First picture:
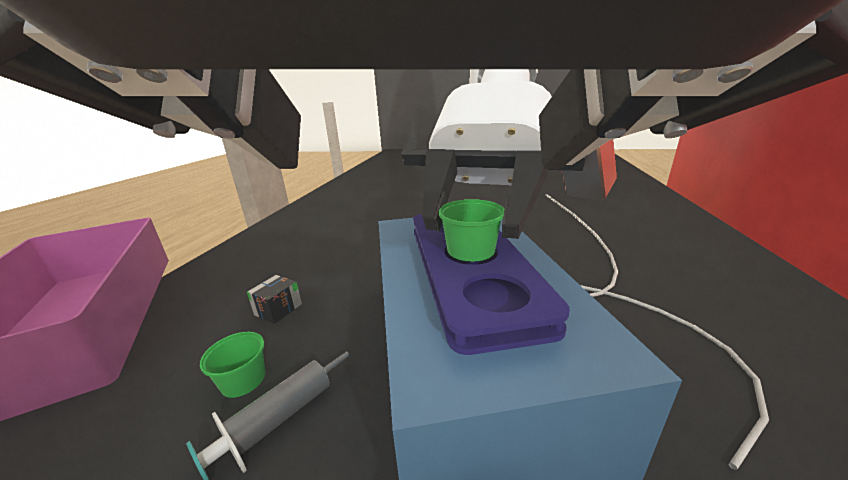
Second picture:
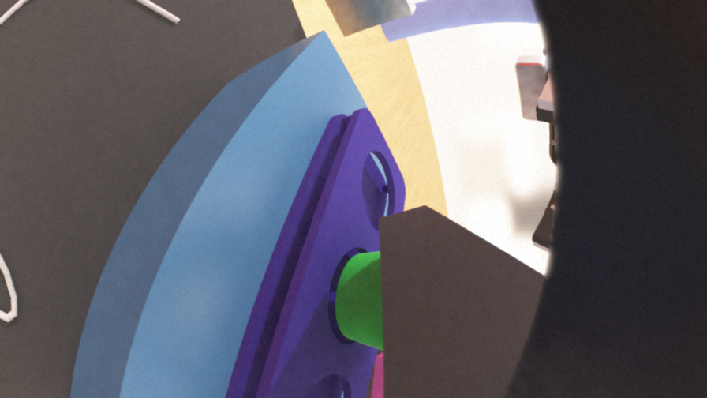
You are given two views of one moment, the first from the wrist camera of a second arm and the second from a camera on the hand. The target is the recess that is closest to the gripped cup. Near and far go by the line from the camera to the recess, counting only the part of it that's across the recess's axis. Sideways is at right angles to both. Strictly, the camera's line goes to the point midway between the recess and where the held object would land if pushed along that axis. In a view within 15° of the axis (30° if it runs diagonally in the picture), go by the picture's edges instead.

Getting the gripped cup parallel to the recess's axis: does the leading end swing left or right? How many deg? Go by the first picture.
0°
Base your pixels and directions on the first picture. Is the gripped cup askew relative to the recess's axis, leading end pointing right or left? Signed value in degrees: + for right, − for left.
0
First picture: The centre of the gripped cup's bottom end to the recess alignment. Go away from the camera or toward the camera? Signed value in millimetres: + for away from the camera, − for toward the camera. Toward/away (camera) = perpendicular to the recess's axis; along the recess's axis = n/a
0.0
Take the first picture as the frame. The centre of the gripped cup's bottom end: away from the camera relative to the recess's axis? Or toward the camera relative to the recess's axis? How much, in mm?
0.0 mm
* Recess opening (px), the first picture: [470, 251]
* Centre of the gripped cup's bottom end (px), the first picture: [470, 249]
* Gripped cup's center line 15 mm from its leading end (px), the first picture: [471, 228]
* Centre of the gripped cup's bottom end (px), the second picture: [359, 296]
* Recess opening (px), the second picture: [356, 296]
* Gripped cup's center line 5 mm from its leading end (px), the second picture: [373, 298]
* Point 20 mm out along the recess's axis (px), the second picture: [413, 302]
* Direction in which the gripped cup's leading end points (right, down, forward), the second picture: [-0.87, 0.07, 0.49]
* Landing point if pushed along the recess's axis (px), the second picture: [356, 296]
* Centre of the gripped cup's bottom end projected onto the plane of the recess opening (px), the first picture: [470, 251]
